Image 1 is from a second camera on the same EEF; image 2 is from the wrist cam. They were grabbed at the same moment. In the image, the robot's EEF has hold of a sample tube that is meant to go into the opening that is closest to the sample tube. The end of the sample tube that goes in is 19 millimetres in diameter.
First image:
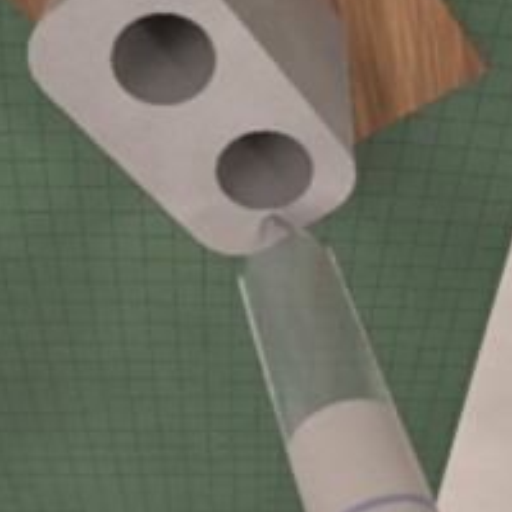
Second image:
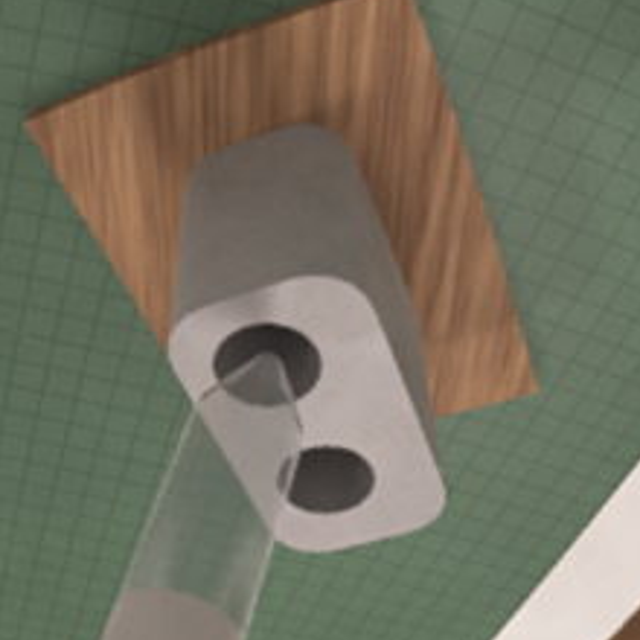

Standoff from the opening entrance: 0.0080 m
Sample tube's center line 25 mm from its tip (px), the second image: (236, 459)
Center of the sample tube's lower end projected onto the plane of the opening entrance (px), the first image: (271, 198)

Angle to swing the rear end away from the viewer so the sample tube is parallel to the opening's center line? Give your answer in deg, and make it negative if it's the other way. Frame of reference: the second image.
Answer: -0.1
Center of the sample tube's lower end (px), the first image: (271, 223)

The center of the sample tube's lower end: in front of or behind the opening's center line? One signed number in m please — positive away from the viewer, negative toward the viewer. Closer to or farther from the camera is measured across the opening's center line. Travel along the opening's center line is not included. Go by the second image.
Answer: -0.0073

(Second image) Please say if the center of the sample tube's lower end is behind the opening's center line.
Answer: No

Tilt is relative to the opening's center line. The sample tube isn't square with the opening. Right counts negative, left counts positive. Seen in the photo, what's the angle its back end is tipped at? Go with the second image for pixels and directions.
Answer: 12.2°

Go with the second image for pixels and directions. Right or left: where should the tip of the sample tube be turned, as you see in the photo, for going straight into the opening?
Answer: left
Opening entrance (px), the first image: (264, 171)
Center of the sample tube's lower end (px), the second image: (269, 363)
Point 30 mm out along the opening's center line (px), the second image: (266, 480)
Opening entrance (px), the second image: (267, 366)
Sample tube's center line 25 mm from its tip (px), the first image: (296, 300)
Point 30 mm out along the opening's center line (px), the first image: (260, 269)
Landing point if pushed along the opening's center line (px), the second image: (269, 335)
